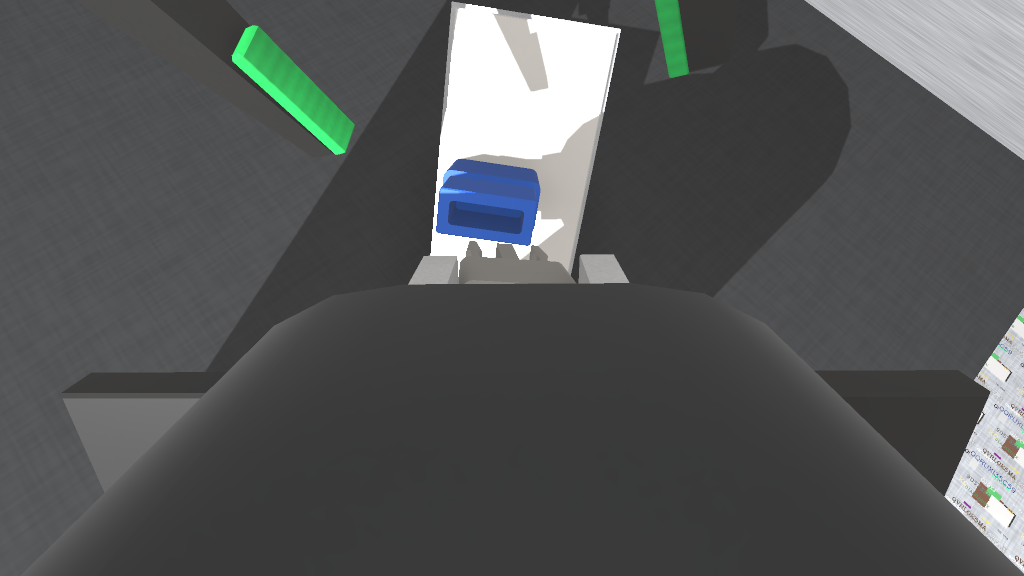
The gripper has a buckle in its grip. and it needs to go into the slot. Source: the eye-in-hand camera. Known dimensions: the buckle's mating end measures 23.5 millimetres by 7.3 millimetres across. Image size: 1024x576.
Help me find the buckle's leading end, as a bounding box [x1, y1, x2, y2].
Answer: [467, 240, 538, 268]

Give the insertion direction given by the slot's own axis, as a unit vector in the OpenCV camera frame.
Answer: [0.01, -0.38, 0.92]

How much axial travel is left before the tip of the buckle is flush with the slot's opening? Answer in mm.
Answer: Can't tell exactly when looking along the axis: about 8 to 24 mm. A look from the side would help.

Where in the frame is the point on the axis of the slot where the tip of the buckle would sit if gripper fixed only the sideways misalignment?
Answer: (483, 228)

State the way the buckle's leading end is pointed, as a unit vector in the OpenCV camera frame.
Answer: [-0.12, -0.33, 0.94]

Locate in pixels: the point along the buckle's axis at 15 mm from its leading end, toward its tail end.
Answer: (508, 269)

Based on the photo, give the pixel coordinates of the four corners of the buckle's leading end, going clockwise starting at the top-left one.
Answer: (469, 240), (538, 245), (535, 268), (467, 264)

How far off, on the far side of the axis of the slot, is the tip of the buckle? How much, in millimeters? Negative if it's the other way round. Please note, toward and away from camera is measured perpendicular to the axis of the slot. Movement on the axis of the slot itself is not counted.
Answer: +7.3

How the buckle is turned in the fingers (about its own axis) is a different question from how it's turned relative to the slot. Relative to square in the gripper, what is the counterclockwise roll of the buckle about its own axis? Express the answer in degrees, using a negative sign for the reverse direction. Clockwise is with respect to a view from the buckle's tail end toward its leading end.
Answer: -6

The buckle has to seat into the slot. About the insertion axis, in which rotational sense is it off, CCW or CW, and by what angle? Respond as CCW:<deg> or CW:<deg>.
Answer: CCW:2

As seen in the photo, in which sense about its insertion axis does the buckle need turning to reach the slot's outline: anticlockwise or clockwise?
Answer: clockwise

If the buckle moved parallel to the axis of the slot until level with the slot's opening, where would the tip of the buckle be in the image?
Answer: (504, 242)

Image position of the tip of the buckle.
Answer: (503, 254)

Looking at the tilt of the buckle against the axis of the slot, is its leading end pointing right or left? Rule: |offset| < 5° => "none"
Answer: left

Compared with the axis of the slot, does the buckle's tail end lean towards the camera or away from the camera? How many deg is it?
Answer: 4° towards

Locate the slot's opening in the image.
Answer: (485, 217)

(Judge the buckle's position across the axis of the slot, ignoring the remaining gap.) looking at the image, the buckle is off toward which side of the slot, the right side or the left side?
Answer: the right side

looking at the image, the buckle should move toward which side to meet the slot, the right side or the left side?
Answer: the left side

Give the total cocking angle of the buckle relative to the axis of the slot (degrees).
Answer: 8

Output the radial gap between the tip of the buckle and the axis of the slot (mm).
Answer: 10.2
